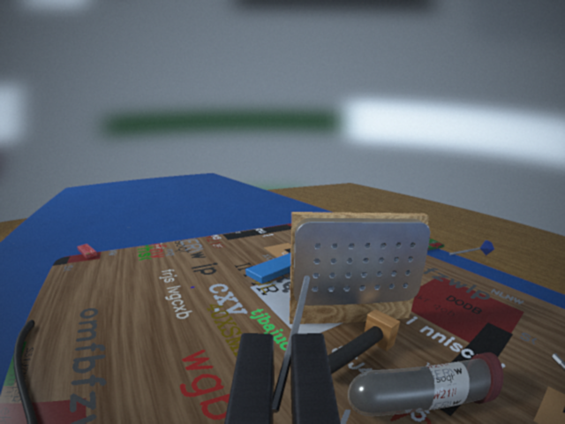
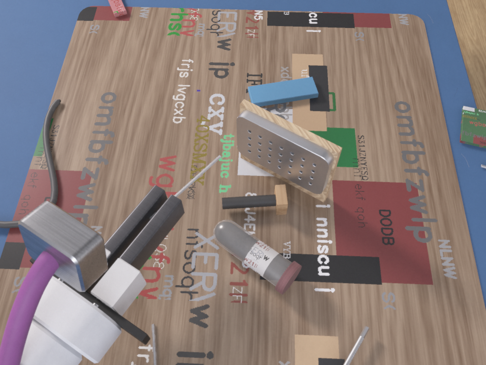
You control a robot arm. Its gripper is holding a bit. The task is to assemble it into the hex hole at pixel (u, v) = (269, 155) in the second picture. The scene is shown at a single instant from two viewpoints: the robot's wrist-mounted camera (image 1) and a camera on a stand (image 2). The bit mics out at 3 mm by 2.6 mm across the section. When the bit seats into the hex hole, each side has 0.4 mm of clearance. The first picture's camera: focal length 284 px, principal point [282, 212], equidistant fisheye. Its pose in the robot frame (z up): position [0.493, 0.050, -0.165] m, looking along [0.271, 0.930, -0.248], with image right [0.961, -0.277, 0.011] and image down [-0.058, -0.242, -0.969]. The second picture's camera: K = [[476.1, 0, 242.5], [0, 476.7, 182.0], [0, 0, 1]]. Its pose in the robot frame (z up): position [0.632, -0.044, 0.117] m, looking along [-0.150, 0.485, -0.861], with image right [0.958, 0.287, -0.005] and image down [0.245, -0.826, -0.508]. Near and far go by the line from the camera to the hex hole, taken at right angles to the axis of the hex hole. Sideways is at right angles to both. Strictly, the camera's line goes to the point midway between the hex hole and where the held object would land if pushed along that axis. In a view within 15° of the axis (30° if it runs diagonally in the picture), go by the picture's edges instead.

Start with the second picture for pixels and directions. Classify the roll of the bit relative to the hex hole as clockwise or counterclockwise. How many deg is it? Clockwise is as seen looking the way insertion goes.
Hard to tell from this view: probably between 29° clockwise and 27° counterclockwise. I'd look again from closer, or from another side.

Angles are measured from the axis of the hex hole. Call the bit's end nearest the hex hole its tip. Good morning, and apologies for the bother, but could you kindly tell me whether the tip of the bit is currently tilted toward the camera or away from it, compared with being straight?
Toward

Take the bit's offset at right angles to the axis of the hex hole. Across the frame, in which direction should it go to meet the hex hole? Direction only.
right

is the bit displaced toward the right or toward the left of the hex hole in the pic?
toward the left

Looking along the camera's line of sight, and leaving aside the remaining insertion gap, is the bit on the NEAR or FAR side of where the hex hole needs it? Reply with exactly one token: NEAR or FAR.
NEAR

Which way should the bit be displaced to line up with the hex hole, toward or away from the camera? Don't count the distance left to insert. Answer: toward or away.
away

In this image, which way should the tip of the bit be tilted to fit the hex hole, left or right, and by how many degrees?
Left, 9 degrees

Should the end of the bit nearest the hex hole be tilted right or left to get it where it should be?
left
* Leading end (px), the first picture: [307, 277]
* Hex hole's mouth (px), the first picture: [348, 274]
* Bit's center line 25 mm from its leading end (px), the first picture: [300, 304]
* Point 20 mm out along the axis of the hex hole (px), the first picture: [355, 289]
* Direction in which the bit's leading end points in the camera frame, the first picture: [0.19, -0.29, 0.94]
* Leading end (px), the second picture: [220, 156]
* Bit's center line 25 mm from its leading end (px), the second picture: [200, 174]
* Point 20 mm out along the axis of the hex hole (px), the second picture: [258, 171]
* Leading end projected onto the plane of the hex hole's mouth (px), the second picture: [240, 130]
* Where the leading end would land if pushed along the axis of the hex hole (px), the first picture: [302, 253]
